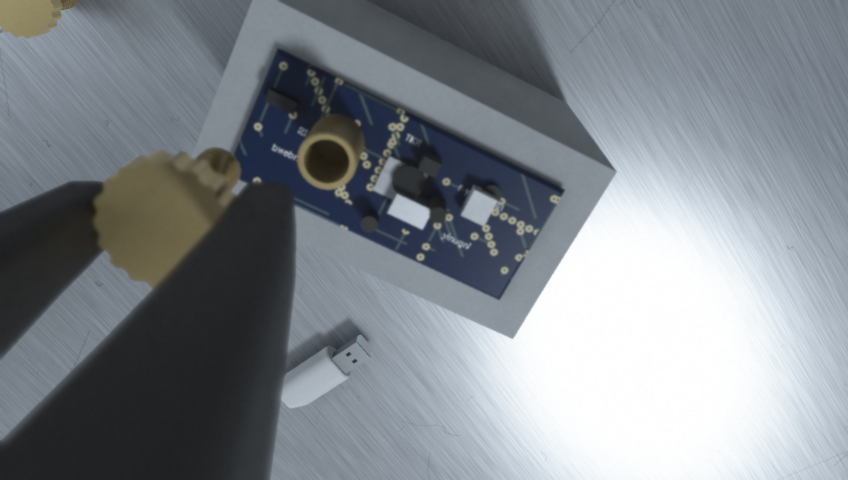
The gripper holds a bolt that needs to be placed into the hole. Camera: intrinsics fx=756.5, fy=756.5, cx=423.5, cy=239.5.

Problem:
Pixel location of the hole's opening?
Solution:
(326, 161)

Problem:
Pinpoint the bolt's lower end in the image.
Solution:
(218, 169)

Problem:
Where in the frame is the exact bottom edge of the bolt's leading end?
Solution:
(220, 190)

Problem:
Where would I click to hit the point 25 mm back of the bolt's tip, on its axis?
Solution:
(169, 219)

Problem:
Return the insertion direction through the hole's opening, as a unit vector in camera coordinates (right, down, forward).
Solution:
[0.02, -0.37, 0.93]

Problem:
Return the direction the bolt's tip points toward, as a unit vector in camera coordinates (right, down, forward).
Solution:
[0.02, -0.37, 0.93]

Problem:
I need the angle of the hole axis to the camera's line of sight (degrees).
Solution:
18°

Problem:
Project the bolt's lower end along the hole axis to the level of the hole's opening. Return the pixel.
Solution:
(252, 134)

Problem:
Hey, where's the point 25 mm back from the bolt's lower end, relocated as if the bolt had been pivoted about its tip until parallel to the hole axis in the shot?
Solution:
(169, 219)

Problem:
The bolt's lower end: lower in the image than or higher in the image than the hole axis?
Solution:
Higher

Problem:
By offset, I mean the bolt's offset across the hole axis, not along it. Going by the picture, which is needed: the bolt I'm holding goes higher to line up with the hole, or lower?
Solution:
lower

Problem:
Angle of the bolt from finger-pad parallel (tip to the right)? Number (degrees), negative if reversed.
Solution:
0
